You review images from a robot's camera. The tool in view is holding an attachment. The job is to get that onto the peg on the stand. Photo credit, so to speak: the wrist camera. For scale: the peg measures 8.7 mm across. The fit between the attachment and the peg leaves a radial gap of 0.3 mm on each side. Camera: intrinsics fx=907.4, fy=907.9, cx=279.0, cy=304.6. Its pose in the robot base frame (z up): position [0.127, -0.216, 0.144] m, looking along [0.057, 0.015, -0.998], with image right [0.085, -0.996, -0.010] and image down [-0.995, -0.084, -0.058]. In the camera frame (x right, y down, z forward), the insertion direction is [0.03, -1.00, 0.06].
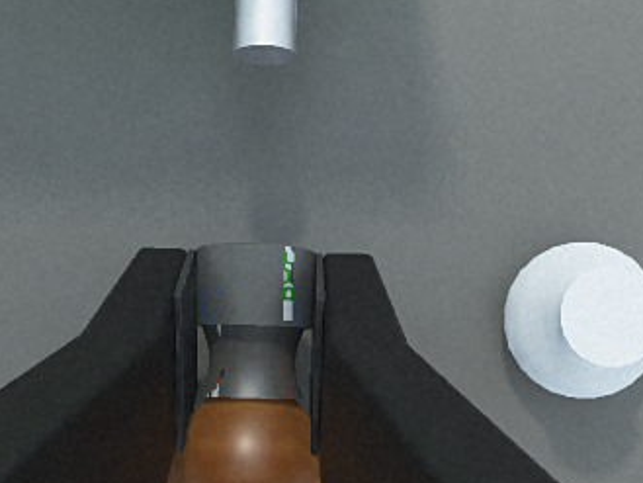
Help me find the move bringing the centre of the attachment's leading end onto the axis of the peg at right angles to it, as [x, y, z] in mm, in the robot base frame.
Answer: [0.0, -0.5, 4.1]
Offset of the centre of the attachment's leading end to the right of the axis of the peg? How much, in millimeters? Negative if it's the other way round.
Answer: -0.4
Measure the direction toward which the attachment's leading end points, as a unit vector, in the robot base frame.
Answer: [1.00, 0.06, 0.00]
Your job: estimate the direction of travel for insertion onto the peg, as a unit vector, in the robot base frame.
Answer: [1.00, 0.06, 0.00]
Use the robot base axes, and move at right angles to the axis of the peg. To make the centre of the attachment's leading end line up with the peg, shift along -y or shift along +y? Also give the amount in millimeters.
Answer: 0.5 mm -y
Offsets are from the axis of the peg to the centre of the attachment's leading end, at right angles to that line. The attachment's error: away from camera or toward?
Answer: Away from the camera.
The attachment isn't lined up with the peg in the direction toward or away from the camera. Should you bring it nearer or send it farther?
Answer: Nearer
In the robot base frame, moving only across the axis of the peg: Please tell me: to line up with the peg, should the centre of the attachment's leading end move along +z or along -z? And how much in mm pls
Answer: 4.1 mm +z
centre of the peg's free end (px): [264, 55]
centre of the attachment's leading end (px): [255, 249]
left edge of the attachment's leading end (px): [196, 247]
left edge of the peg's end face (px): [233, 54]
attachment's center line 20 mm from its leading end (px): [251, 392]
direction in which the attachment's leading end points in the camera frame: [0.03, -1.00, 0.06]
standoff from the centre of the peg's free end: 26.5 mm
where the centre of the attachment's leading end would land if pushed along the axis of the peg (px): [261, 64]
